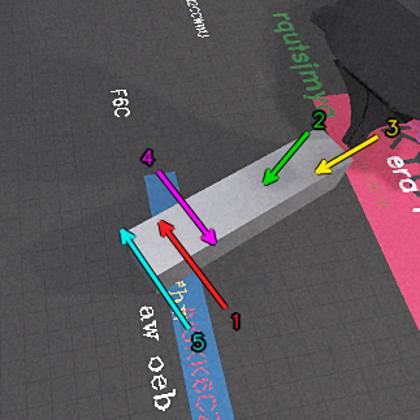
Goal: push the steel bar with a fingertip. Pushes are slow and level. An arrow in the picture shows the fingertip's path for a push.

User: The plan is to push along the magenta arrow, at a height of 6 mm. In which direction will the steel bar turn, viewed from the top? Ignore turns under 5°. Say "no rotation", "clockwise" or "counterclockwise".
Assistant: counterclockwise
